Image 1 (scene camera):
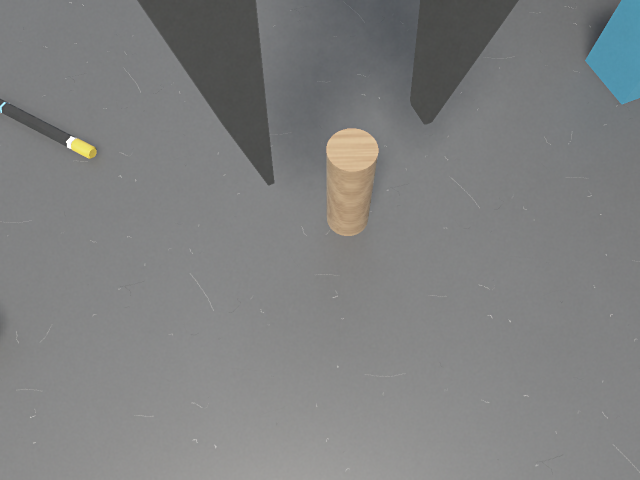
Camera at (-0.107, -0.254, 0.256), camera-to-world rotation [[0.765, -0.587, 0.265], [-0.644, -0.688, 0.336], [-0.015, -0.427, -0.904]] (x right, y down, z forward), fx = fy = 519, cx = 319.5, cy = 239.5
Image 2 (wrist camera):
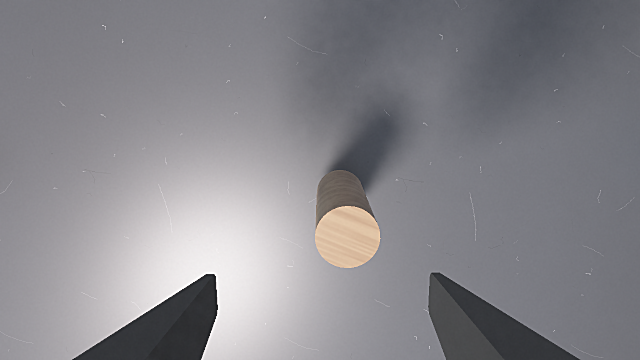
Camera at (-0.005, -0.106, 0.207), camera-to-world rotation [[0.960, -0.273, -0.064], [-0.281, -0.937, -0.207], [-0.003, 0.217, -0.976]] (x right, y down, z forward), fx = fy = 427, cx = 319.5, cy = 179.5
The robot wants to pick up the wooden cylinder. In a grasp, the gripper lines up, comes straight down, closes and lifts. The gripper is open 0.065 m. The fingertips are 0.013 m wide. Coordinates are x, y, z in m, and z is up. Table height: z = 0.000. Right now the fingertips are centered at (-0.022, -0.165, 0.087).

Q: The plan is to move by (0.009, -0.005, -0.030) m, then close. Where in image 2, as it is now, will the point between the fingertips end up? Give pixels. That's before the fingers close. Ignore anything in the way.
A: (349, 260)

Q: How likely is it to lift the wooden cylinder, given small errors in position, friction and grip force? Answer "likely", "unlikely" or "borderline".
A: borderline

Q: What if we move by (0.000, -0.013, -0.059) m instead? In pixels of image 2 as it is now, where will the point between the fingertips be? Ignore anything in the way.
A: (330, 256)

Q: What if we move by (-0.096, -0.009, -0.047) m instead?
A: (114, 316)

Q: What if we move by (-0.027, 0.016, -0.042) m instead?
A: (247, 224)

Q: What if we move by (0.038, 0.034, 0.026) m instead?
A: (440, 170)

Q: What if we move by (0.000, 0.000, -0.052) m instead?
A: (322, 234)

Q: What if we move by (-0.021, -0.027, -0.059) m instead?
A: (294, 293)

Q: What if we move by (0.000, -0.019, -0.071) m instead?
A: (333, 257)
